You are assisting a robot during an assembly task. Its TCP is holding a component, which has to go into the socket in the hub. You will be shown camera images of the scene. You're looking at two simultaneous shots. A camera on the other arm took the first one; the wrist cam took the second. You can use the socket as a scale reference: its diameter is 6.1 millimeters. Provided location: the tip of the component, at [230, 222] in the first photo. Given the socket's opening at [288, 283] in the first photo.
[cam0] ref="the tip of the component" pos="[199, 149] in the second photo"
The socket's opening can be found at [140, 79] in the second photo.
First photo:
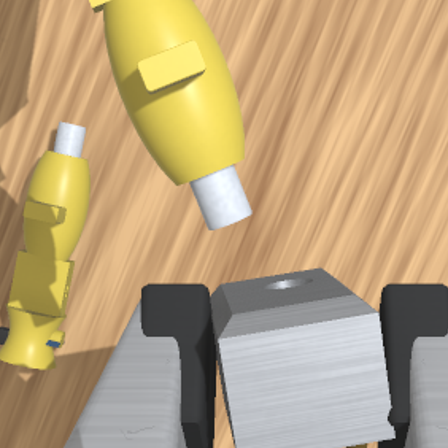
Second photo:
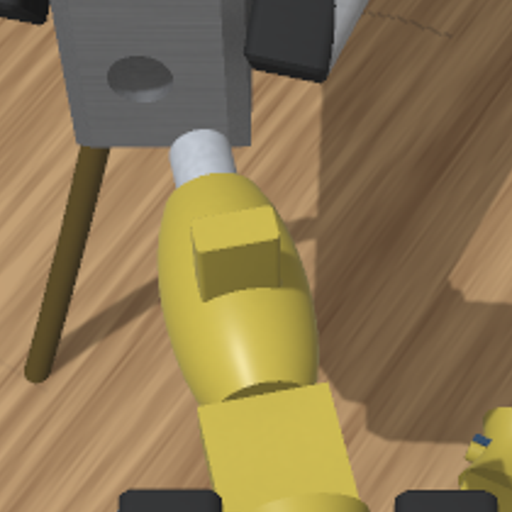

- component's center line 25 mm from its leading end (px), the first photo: [147, 15]
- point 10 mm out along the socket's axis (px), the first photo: [275, 201]
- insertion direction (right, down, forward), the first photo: [0.15, 0.97, 0.22]
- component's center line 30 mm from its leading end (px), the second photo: [269, 433]
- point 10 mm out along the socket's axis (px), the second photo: [135, 166]
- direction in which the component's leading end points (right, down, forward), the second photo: [-0.22, -0.89, 0.41]
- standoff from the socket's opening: 8 mm
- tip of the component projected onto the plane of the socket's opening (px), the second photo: [202, 76]
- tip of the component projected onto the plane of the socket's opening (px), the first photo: [241, 291]

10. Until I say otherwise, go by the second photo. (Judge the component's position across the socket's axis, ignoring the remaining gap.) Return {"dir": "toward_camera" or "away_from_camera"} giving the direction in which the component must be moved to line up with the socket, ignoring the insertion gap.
{"dir": "away_from_camera"}

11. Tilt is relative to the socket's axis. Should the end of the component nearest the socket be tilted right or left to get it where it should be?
right

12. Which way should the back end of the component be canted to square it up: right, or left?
It should be canted left.

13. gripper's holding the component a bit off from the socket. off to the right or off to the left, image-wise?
to the right
